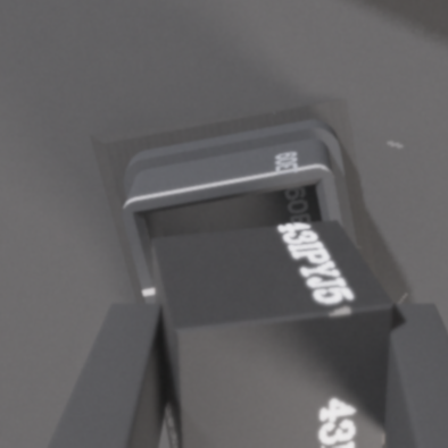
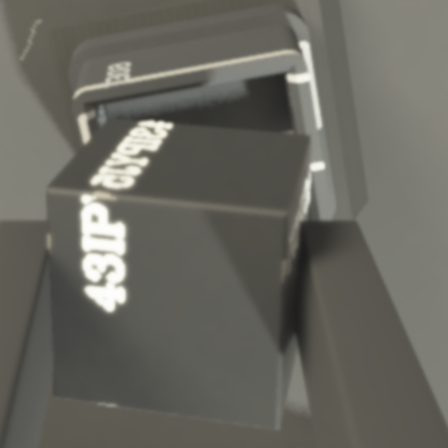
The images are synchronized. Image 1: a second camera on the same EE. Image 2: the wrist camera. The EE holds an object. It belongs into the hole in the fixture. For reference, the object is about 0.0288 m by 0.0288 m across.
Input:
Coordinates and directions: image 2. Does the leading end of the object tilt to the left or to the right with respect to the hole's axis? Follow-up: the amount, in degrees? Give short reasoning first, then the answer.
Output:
Leading end at (206,220)
20 mm back along its center line: (175,286)
If it were straight, that would be at (210,295)
The difference has a component of 35.4 px to the left
At about 8.01 px/mm, that's 35.4 / 8.01 = 4.4 mm
Its back end leans asin(4.4 / 20) = 13° that way, so its leading end points to the right
So: right, 13 degrees
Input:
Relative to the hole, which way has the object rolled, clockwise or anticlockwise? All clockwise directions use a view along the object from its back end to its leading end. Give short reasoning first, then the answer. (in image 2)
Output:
Across its leading end, its midline runs from (113,210) to (304,230)
Matched to the hole, that would run from (115,227) to (303,212)
So it's rolled about 11° clockwise
So: clockwise
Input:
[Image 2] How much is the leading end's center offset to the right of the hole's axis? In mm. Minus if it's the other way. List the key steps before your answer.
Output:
Leading end at (206,220), hole at (207,180)
Gap along the axis ≈ 11.5 mm
Pushed straight in, it lands at (205,185)
Its miss has a component of 2.9 px to the left
Scale that way ≈ 6.51 px/mm
Offset = 2.9 / 6.51 = 0.4 mm
So: -0.4
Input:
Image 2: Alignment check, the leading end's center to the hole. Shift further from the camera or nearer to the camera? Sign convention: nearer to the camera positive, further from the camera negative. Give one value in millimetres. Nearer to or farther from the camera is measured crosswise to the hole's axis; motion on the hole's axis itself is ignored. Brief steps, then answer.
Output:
Image 2: leading end at (206,220), hole at (207,180)
Image 1: leading end at (246,308), hole at (246,279)
Let g be the gap along the axis, d the offset away from image 2's camera, and s the offset to the right in image 2
s ≈ -0.4 mm
In image 2 it looks 5.7 mm out along the axis: 0.43 g + 0.9 d = 5.7
In image 1 it looks 4.5 mm out along the axis: 0.46 g - 0.88 d + 0.11 s = 4.5
Solving: g = 11.5 mm, d = 0.8 mm
So: 0.8
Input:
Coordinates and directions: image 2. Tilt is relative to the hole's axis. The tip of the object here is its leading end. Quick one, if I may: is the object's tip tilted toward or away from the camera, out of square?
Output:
Away
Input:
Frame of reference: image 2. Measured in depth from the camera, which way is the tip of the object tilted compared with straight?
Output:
Away from the camera
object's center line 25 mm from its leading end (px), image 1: (283,404)
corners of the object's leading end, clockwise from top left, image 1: (154,239), (333,221), (328,370), (162,392)
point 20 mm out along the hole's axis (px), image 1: (242,341)
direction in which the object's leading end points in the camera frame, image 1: [-0.23, -0.39, 0.89]
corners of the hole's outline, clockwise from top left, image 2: (93,109), (287,74), (316,247), (133,278)
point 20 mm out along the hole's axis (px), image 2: (211,244)
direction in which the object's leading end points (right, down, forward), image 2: [0.23, -0.29, 0.93]
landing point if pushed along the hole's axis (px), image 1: (248,275)
